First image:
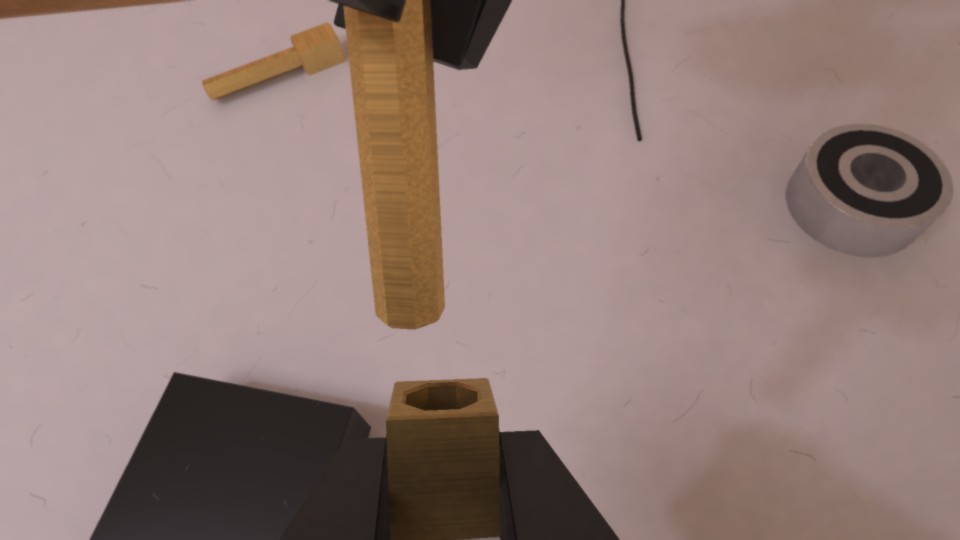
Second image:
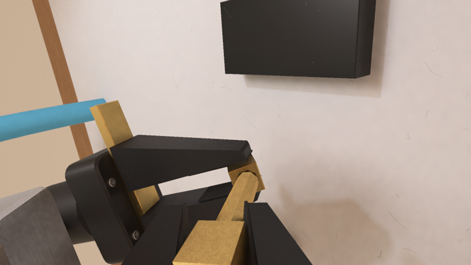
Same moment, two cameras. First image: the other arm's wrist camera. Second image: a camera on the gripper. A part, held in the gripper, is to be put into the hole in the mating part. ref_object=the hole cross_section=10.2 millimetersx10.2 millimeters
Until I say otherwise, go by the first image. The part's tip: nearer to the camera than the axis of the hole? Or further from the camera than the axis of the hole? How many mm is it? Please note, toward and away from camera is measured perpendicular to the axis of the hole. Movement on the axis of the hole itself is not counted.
1 mm further
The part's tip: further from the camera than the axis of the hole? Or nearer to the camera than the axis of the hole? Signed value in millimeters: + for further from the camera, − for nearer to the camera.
1
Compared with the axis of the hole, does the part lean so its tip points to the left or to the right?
right
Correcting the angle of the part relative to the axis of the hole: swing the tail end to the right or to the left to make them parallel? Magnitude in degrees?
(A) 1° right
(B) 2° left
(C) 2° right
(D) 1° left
C
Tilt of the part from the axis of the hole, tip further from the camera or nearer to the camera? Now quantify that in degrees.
16° further
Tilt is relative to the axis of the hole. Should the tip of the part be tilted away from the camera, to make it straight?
No
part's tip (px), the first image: [411, 315]
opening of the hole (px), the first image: [442, 395]
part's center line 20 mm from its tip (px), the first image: [400, 173]
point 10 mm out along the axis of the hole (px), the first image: [440, 325]
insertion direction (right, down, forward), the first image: [0.02, 0.99, 0.13]
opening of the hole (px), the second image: [247, 181]
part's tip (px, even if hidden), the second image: [248, 181]
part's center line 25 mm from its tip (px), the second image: [237, 208]
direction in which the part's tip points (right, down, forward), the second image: [0.20, -0.22, 0.95]
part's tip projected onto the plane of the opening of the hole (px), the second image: [245, 173]
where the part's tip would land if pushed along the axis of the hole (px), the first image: [413, 395]
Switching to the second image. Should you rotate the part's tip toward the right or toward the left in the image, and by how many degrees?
Toward the left, 16°
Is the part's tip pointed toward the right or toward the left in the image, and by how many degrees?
Toward the right, 16°
